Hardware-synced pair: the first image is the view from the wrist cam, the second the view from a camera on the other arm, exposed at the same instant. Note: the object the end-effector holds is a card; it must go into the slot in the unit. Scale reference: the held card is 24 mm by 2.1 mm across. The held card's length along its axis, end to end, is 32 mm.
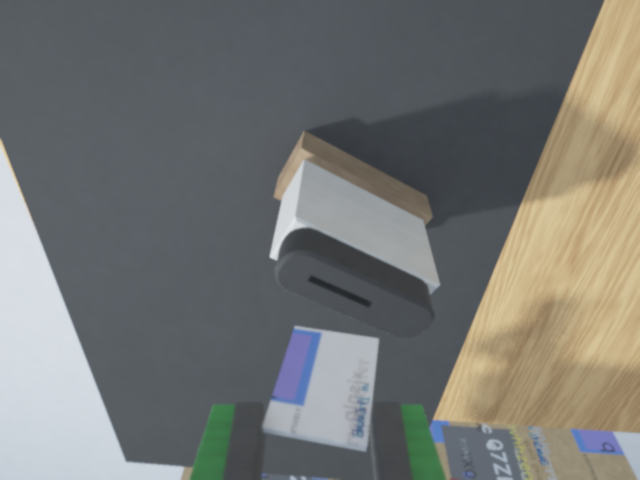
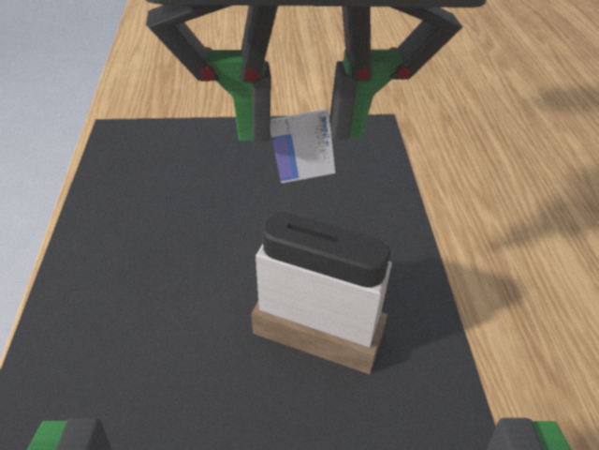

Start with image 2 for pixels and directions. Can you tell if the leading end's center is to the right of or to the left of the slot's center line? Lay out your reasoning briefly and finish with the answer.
Leading end at [307, 176], slot at [312, 232]
Gap along the axis ≈ 26.7 mm
Pushed straight in, it lands at [306, 219]
Its miss has a component of 6.2 px to the left
Scale that way ≈ 2.13 px/mm
Offset = 6.2 / 2.13 = 2.9 mm
Final answer: left

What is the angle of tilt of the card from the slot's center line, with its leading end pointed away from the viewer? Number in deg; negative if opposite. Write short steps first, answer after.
Leading end at [307, 176]
30 mm back along its center line: [298, 119]
If it were straight, that would be at [309, 119]
The difference has a component of 0.4 px toward the viewer
At about 1.44 px/mm, that's 0.4 / 1.44 = 0.3 mm
Its back end leans asin(0.3 / 30) = 1° that way, so its leading end points away from the viewer
Final answer: 1

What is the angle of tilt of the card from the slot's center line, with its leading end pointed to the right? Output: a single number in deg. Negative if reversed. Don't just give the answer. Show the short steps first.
Leading end at [307, 176]
30 mm back along its center line: [298, 119]
If it were straight, that would be at [309, 119]
The difference has a component of 11.1 px to the left
At about 2.51 px/mm, that's 11.1 / 2.51 = 4.4 mm
Its back end leans asin(4.4 / 30) = 8° that way, so its leading end points to the right
Final answer: 8

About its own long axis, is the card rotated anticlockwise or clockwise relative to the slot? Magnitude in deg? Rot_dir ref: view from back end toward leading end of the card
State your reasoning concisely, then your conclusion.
Across its leading end, its midline runs from [281, 181] to [334, 171]
Matched to the slot, that would run from [282, 173] to [333, 180]
So it's rolled about 28° anticlockwise
Final answer: 28° anticlockwise

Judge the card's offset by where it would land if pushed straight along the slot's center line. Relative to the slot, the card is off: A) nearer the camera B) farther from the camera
B

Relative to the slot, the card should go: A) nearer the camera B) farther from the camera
A
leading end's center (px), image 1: [336, 334]
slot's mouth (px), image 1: [340, 292]
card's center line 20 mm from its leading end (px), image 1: [323, 394]
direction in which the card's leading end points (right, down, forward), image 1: [0.19, -0.57, 0.80]
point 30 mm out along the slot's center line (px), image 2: [314, 183]
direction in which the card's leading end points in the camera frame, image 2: [0.13, 0.69, 0.71]
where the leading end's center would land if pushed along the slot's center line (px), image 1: [337, 272]
